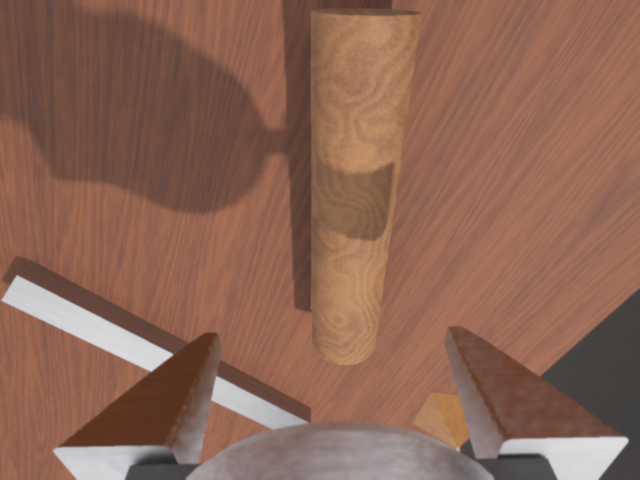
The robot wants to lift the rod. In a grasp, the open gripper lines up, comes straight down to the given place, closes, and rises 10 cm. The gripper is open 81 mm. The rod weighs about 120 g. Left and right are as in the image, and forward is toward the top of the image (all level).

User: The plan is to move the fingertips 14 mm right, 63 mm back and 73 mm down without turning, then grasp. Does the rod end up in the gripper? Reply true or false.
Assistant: true

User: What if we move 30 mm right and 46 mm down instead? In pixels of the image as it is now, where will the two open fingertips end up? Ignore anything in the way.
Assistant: [307, 262] and [483, 256]

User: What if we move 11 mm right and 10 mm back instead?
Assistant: [252, 359] and [469, 353]

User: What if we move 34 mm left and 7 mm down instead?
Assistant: [132, 326] and [347, 320]

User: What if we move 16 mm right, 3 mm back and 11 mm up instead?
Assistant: [262, 371] and [500, 366]

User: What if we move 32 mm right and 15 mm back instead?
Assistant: [308, 366] and [522, 361]
